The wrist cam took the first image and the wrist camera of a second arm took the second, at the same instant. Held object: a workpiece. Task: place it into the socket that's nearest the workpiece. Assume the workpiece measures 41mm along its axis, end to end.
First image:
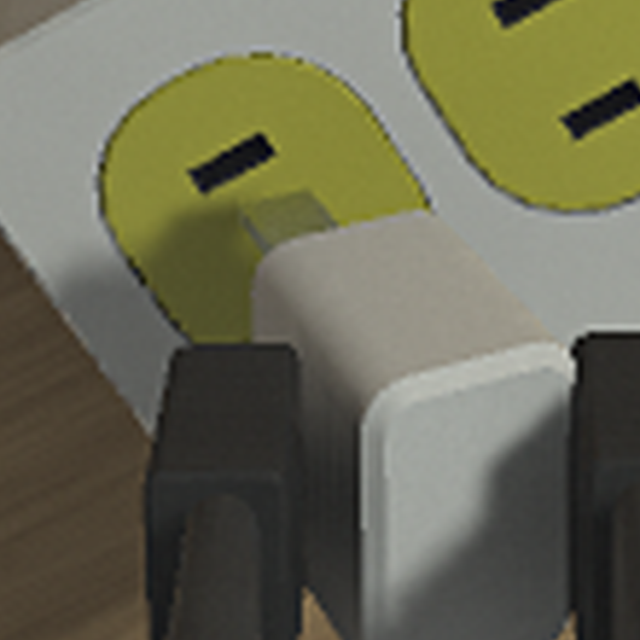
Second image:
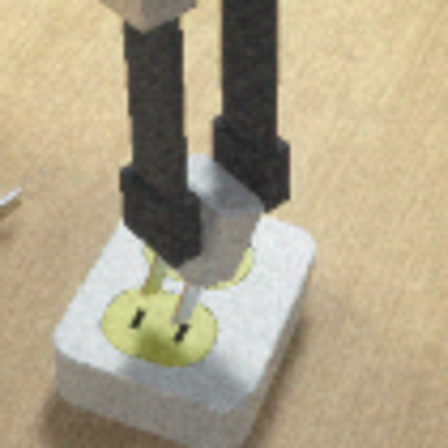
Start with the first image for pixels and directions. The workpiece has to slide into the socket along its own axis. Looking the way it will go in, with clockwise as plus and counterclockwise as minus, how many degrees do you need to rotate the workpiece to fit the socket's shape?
-29°
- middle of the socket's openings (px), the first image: (270, 218)
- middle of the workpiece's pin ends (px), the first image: (273, 269)
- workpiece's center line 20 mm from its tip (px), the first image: (363, 383)
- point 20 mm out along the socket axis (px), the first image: (266, 339)
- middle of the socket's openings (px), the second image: (159, 326)
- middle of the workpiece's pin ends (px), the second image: (163, 309)
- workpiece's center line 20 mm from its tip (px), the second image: (187, 249)
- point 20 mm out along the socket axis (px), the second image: (162, 276)
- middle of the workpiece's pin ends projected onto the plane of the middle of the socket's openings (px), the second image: (162, 327)
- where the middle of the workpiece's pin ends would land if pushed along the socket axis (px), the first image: (275, 226)
